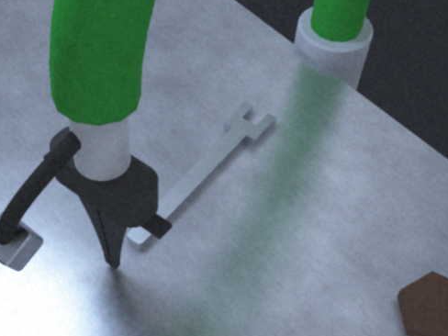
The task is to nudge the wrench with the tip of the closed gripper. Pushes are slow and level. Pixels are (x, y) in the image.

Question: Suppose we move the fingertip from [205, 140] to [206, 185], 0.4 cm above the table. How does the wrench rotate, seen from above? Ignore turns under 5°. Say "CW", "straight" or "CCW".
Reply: straight
